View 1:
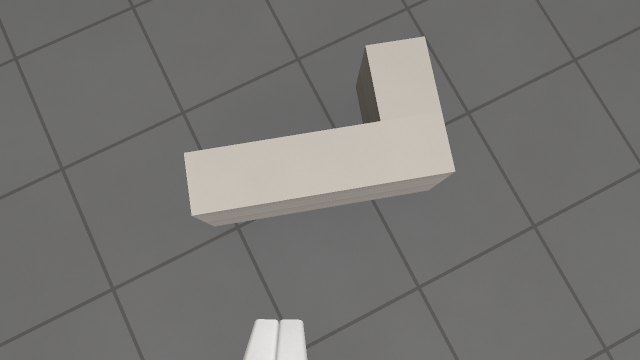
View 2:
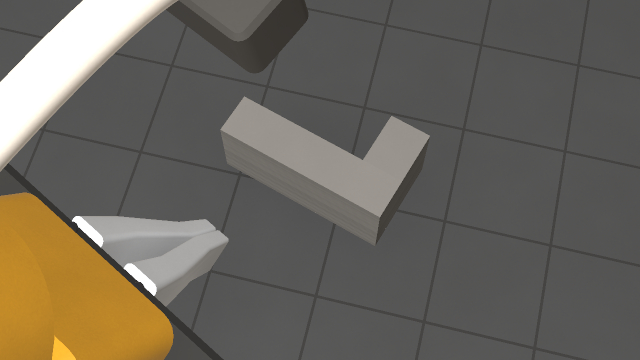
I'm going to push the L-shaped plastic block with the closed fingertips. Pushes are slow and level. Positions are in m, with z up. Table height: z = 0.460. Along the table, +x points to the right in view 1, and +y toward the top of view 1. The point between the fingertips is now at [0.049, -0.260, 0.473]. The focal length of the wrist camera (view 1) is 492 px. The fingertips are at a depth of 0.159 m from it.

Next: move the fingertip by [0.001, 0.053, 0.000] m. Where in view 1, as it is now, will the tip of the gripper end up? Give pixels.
[285, 180]

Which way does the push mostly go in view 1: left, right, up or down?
up

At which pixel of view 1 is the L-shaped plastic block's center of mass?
[337, 154]

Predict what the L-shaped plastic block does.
It slides, and turns clockwise by about 20° (seen from above).
